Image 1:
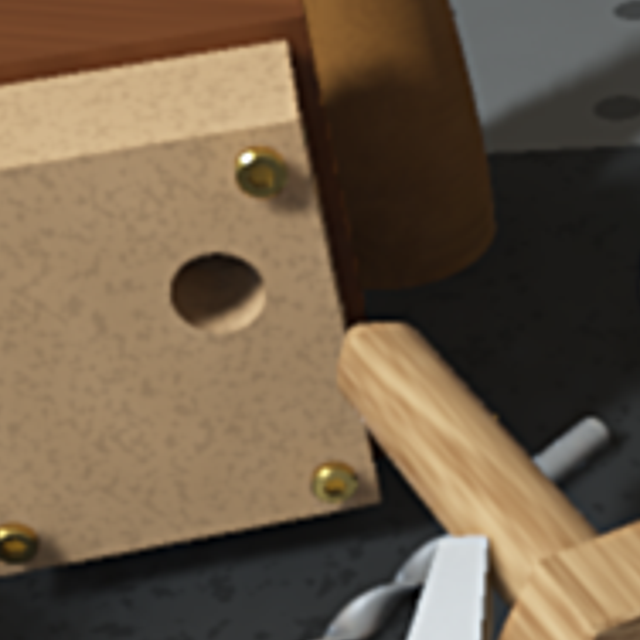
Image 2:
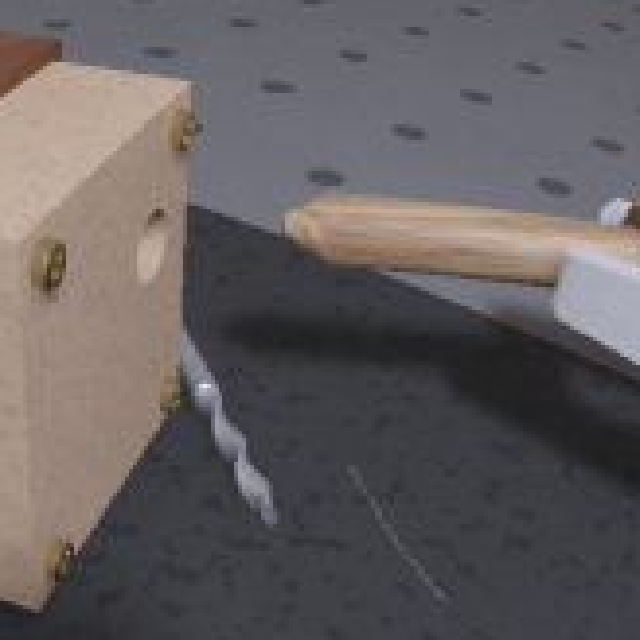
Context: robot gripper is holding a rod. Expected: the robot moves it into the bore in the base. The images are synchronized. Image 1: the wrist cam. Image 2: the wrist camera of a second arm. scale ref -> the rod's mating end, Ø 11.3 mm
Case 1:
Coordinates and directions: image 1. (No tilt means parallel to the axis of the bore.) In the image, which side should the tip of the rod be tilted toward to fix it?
Right

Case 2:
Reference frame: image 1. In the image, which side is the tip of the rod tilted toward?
Left
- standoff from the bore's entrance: 15.1 mm
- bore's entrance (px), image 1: (217,293)
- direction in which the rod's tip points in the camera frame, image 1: [-0.50, -0.53, 0.68]
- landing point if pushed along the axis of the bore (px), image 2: (190,204)
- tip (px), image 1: (359,339)
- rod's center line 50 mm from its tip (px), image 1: (562,581)
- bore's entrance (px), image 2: (151,247)
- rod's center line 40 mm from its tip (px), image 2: (539,250)
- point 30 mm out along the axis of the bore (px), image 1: (226,438)

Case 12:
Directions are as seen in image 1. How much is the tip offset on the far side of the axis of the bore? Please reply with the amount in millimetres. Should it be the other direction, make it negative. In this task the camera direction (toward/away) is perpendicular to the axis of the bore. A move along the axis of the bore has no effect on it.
-1.3

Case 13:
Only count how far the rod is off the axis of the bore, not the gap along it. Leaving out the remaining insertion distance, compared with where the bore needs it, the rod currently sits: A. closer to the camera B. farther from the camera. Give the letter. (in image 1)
A

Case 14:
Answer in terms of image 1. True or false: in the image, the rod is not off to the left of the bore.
True

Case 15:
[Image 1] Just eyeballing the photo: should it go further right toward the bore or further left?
It should go further left.
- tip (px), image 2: (284,224)

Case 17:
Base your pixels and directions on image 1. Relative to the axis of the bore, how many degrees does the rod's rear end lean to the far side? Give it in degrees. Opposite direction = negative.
-2

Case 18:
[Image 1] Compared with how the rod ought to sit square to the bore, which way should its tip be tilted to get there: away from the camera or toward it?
Toward it
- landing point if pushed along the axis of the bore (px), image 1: (347,272)
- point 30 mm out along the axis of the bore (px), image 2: (354,295)
